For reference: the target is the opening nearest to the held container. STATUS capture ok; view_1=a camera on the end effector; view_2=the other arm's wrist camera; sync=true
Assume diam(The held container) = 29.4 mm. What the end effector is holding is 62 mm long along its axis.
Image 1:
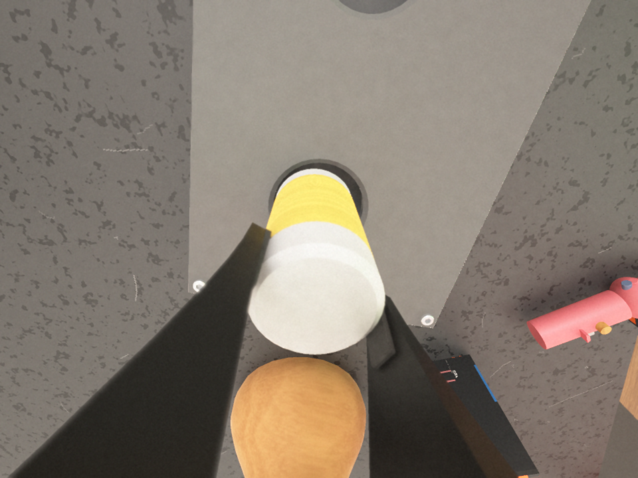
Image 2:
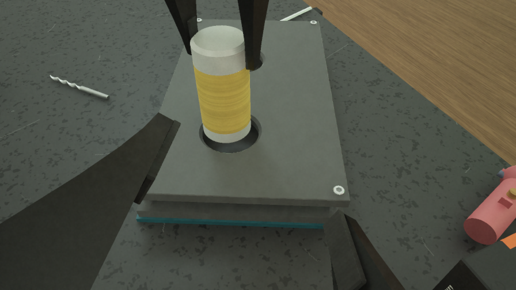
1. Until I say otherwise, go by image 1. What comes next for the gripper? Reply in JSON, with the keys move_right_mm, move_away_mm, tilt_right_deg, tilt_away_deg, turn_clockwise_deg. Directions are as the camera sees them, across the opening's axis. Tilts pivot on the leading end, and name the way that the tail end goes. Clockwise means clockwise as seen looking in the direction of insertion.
{"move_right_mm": 1.7, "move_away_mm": 1.8, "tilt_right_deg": 0, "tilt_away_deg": 0, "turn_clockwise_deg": 0}
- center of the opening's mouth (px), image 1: x=318, y=209
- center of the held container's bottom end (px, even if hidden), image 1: x=313, y=205
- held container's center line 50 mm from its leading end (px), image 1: x=315, y=278
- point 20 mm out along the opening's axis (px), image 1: x=319, y=231
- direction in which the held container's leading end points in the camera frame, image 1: [-0.02, -0.45, 0.89]
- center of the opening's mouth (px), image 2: x=230, y=130
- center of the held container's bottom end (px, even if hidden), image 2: x=227, y=128
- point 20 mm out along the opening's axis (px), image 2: x=228, y=105
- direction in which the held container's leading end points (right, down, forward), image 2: [0.00, 0.69, 0.72]
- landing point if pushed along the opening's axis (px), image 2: x=227, y=128
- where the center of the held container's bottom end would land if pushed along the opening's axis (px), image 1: x=313, y=205

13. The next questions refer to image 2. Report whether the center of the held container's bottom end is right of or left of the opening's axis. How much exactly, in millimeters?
left, 2 mm

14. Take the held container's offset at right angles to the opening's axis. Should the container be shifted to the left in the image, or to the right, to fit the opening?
It should be shifted to the right.

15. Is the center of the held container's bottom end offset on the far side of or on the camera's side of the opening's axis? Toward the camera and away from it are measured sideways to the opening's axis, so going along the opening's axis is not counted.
far side

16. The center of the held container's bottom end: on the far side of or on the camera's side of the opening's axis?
far side
